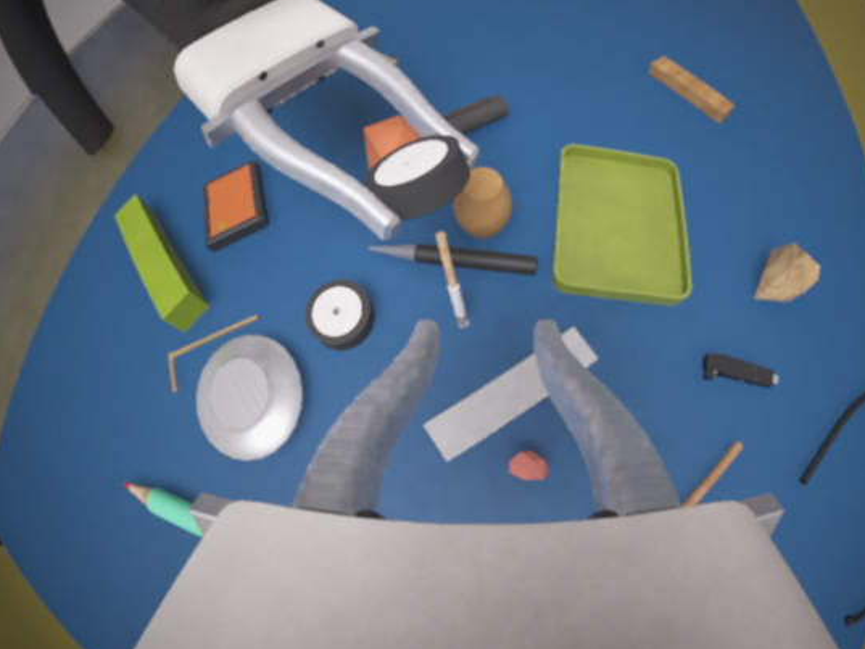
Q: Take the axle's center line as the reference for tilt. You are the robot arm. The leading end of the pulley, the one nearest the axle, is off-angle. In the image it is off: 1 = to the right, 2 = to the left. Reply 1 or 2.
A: 1
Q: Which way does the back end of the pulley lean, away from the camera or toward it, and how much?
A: Away from the camera, 10 degrees.
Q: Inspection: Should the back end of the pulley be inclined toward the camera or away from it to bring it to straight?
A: The back end should be inclined 10° toward the camera.
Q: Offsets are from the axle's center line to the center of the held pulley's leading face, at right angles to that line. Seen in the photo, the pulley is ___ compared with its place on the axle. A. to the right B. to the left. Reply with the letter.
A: B
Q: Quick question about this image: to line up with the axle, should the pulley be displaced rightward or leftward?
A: It should be displaced rightward.
